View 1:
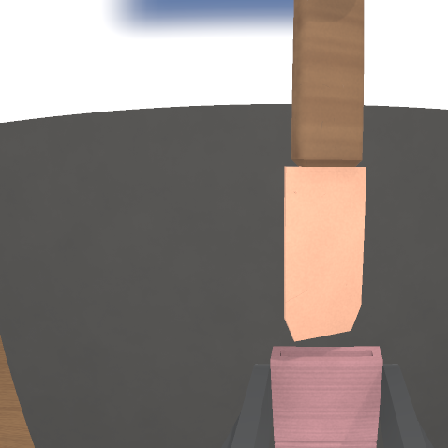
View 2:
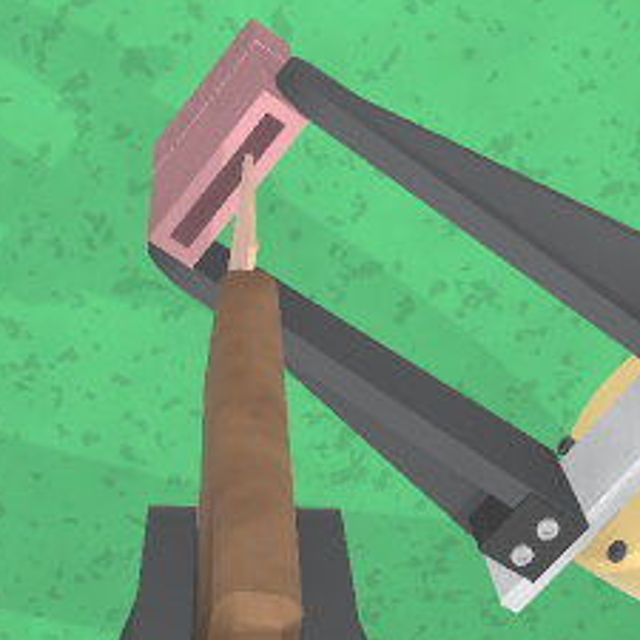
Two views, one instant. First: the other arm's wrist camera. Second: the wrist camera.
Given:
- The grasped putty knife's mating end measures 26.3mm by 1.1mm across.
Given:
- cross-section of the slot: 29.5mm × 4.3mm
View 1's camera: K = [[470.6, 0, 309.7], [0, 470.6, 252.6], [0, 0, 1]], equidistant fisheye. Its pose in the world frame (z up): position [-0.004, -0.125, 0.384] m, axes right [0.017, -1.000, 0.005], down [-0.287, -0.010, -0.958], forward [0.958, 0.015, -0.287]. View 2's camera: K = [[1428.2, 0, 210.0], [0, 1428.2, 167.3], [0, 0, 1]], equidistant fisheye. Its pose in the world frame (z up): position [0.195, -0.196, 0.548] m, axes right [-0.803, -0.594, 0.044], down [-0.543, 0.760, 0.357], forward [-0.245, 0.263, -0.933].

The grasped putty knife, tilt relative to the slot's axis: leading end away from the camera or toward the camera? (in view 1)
Toward
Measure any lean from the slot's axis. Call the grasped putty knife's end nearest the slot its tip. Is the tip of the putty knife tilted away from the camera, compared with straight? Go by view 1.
No
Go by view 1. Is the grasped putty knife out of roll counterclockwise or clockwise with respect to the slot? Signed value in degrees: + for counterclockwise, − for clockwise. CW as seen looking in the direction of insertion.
29
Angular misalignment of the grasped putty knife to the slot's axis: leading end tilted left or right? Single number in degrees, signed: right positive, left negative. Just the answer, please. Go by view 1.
-1
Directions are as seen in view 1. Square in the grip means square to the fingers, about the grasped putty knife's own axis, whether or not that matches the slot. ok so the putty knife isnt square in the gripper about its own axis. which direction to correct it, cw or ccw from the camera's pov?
ccw
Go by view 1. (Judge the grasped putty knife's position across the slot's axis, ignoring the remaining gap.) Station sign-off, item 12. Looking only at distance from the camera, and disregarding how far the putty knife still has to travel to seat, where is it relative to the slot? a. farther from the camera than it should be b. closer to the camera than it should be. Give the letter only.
b
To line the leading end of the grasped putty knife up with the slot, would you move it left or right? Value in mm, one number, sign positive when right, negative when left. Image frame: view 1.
1.1
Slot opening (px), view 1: (326, 353)
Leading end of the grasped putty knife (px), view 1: (323, 335)
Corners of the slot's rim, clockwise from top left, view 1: (280, 350), (371, 350), (373, 356), (279, 356)
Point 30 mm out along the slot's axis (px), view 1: (327, 263)
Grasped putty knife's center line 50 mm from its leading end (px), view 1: (327, 170)
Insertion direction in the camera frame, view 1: [0.00, 0.97, 0.26]
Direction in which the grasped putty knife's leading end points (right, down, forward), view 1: [-0.02, 0.98, 0.21]
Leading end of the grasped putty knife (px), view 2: (238, 211)
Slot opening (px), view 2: (226, 181)
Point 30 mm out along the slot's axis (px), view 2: (231, 248)
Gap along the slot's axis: 7.7 mm
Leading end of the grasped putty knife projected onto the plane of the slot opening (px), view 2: (236, 195)
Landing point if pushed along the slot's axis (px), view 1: (323, 357)
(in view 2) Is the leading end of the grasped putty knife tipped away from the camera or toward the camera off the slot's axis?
Away
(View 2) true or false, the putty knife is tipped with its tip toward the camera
false
